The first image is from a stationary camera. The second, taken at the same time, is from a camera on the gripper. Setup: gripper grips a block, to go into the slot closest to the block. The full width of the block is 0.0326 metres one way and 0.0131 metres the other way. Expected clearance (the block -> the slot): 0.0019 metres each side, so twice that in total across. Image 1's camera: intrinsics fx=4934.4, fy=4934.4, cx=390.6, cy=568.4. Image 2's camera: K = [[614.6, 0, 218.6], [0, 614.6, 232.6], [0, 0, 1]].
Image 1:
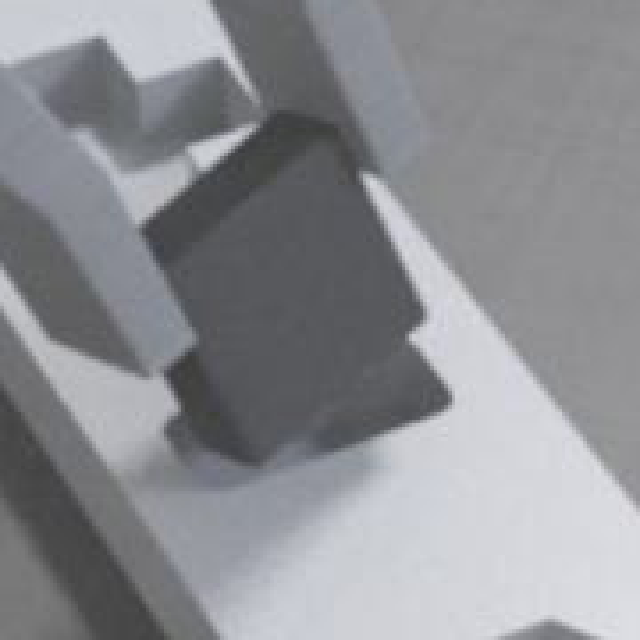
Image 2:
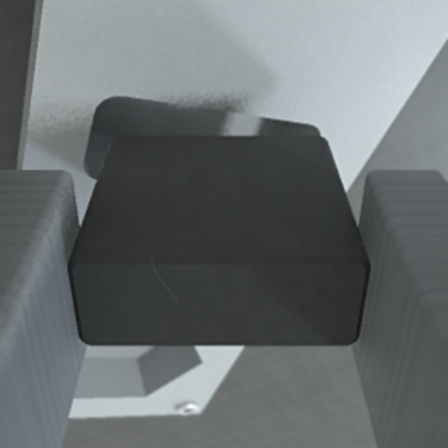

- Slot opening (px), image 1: (308, 413)
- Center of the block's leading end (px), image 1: (316, 383)
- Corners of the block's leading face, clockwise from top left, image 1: (203, 447), (373, 299), (428, 319), (257, 469)
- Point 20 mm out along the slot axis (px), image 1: (298, 294)
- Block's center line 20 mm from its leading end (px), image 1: (255, 262)
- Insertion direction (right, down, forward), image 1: [0.05, 0.73, 0.68]
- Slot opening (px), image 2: (204, 152)
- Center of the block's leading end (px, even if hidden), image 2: (219, 173)
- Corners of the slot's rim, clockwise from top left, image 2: (98, 92), (328, 126), (287, 199), (79, 178)
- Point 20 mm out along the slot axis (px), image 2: (228, 251)
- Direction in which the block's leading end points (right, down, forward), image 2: [0.00, -0.55, 0.83]
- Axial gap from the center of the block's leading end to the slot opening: 5 mm
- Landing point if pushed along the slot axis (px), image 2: (214, 153)
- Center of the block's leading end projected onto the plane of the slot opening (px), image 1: (318, 409)
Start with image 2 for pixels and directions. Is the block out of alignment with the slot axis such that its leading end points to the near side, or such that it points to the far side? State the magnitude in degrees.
18.8° to the far side
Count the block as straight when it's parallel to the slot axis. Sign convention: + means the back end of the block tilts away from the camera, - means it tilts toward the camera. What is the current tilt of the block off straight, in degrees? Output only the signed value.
-18.8
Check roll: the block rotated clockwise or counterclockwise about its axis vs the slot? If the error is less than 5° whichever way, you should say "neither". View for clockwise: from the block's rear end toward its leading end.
Counterclockwise
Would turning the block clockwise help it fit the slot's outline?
Yes.
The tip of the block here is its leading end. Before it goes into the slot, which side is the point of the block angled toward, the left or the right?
It's angled toward the right.
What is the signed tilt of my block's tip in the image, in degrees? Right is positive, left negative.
6.9°
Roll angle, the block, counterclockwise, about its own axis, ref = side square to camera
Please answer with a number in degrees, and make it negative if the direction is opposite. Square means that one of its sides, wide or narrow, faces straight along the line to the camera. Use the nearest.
0.0
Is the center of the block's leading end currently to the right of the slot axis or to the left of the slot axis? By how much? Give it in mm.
1 mm right
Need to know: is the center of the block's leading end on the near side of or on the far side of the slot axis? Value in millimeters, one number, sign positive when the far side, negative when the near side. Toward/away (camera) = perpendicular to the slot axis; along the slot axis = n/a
1
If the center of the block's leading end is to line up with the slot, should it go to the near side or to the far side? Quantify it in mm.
1 mm to the near side
